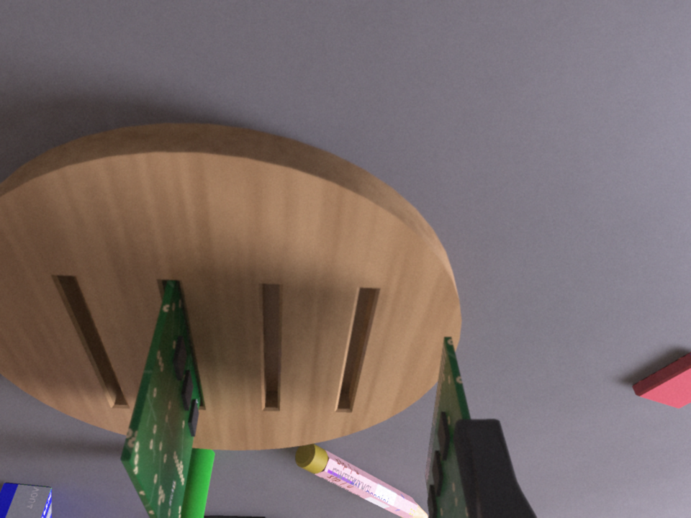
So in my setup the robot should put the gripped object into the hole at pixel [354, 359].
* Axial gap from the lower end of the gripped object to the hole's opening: 13 mm
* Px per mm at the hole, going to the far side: 2.2
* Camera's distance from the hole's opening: 13.5 cm
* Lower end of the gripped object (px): (436, 413)
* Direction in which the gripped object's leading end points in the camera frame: [-0.01, -0.59, 0.81]
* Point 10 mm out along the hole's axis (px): (355, 395)

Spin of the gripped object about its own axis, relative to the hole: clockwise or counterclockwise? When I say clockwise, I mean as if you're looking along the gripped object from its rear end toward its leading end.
Counterclockwise

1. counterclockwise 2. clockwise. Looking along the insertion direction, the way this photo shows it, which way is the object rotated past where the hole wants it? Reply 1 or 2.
1

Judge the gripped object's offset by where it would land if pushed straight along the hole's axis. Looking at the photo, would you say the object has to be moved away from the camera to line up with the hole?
No

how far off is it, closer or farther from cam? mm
farther, 7 mm
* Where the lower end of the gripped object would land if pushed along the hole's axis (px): (428, 367)

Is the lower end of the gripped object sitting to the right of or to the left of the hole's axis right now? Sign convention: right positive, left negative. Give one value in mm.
19

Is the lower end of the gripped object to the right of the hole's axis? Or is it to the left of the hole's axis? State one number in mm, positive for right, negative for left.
19
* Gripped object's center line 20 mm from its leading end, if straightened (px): (450, 499)
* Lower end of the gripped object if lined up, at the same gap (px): (356, 406)

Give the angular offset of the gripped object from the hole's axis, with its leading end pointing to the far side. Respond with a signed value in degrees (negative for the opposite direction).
10
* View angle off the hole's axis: 57 degrees
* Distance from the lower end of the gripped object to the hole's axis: 20 mm
